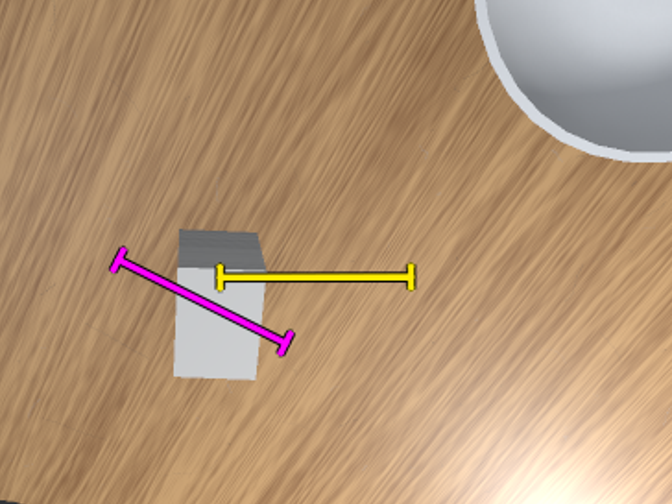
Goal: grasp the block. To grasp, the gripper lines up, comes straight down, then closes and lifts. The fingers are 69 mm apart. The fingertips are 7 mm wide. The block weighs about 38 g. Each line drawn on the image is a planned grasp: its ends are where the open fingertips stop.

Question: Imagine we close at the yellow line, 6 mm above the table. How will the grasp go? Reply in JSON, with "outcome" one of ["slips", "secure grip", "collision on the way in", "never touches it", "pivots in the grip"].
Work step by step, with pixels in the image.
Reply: Open fingertips: (220, 277) and (410, 276)
Way in: a finger hits the block at (219, 301).
Answer: {"outcome": "collision on the way in"}
